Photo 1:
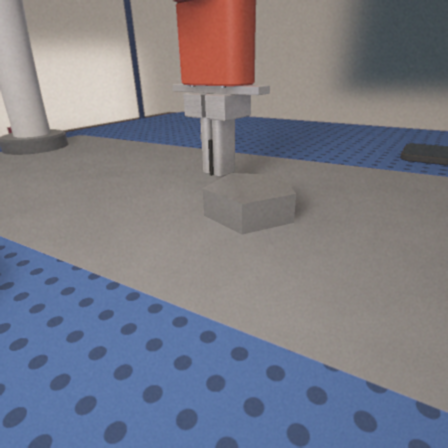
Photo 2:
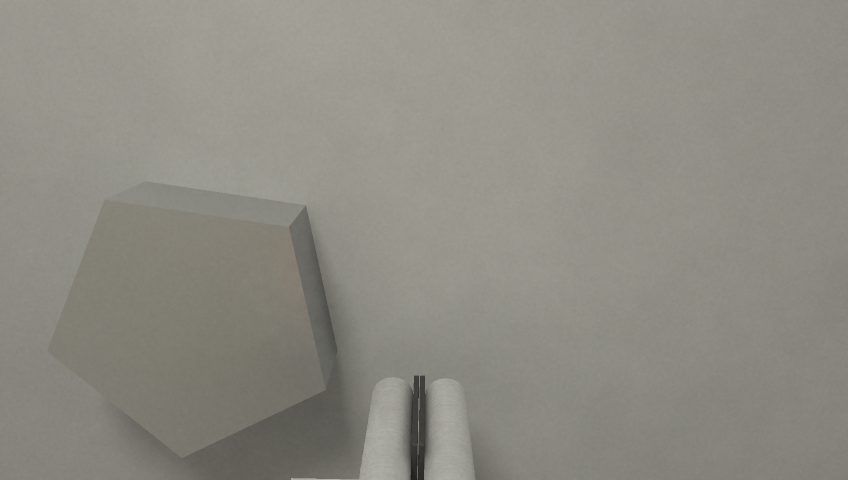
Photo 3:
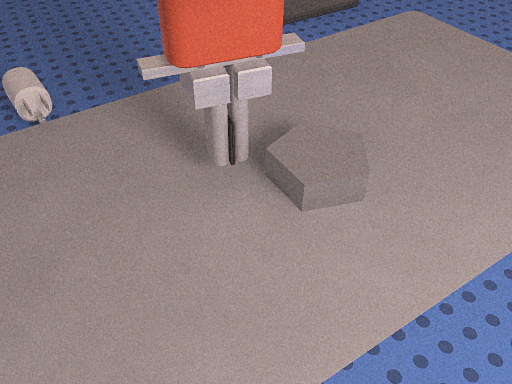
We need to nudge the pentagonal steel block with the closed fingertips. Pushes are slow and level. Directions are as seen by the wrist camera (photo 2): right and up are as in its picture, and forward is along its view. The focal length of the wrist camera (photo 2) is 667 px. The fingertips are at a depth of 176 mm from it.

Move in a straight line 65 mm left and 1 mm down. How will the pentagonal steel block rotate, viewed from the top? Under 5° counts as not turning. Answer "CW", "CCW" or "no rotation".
CW
